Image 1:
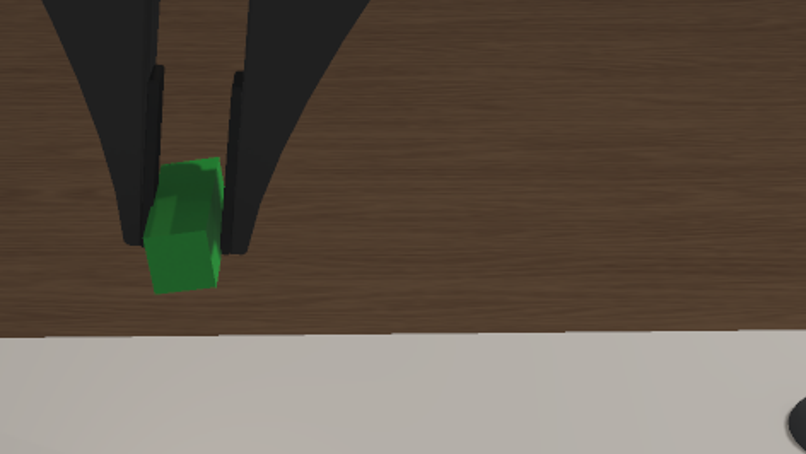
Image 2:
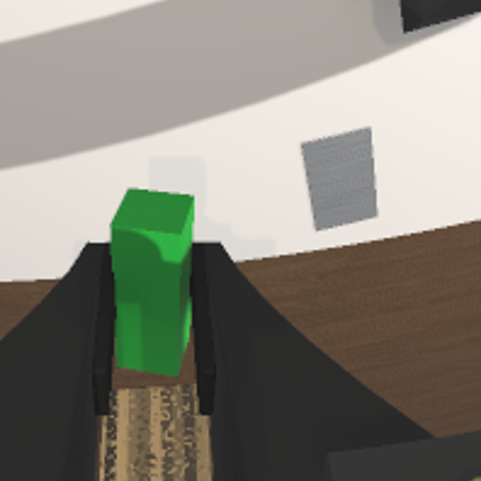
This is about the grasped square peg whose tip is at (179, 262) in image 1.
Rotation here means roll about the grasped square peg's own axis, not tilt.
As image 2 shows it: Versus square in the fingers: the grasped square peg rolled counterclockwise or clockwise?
clockwise

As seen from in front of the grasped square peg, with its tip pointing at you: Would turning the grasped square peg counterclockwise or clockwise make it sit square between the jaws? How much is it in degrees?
clockwise, 13°

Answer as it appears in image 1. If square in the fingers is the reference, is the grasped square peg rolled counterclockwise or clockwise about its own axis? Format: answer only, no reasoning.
counterclockwise

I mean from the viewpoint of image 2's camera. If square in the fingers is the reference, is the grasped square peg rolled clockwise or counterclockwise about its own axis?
clockwise
